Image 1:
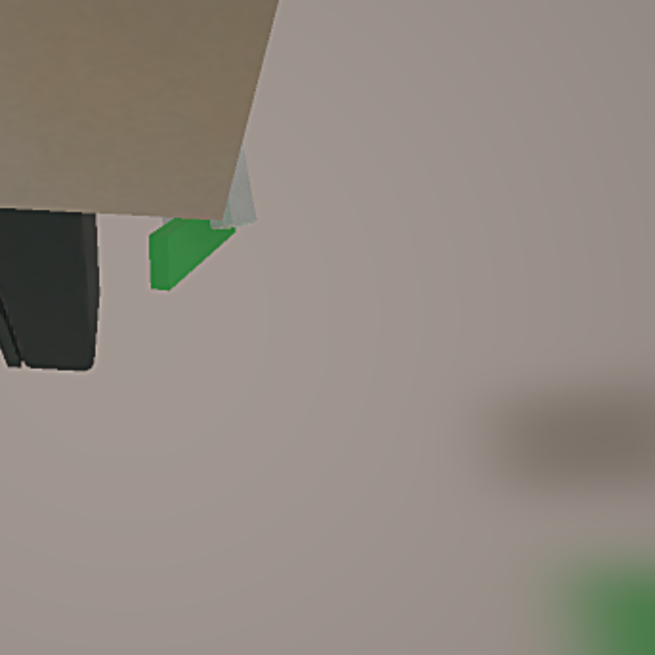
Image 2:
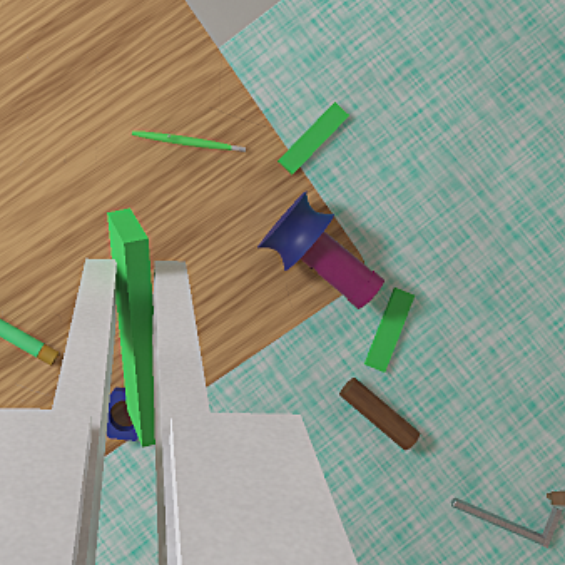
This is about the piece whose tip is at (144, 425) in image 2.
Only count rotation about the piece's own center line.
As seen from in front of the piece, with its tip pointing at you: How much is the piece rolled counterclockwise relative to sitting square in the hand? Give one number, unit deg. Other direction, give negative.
-16.6
